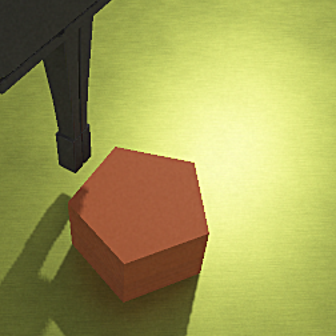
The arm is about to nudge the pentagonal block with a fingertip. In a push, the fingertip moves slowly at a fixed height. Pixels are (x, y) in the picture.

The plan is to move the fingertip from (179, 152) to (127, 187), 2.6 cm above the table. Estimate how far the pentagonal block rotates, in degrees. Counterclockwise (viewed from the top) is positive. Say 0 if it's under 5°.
20
